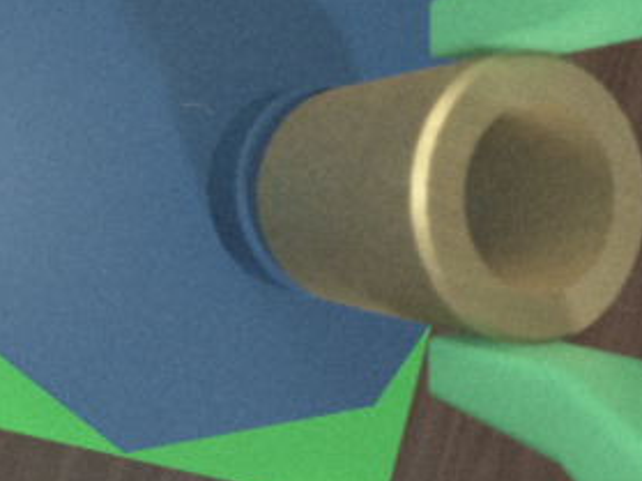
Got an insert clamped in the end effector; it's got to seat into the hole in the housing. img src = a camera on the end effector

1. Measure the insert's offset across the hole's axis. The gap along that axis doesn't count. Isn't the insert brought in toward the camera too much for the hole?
Yes
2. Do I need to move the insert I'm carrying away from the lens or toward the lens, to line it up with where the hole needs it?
I need to move it away from the lens.
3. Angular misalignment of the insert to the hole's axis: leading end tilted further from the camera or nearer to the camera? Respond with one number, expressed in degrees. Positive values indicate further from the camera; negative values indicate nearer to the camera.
-1
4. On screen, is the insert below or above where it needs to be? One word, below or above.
below
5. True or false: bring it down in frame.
False
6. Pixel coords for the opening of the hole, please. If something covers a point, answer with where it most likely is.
(339, 189)
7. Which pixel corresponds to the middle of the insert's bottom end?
(355, 195)
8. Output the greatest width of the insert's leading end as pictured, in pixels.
215
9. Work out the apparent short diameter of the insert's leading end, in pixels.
184
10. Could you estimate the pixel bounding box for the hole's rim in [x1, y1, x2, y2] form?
[246, 87, 424, 290]
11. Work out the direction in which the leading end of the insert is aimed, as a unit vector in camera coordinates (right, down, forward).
[-0.35, 0.02, 0.94]
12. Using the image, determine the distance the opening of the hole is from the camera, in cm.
11.8 cm
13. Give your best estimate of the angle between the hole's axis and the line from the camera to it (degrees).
30
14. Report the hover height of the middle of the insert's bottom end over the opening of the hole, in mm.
8.6
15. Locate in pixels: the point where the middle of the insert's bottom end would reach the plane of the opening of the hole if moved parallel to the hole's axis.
(322, 195)
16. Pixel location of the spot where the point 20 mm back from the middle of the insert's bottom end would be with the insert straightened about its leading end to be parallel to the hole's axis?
(453, 196)
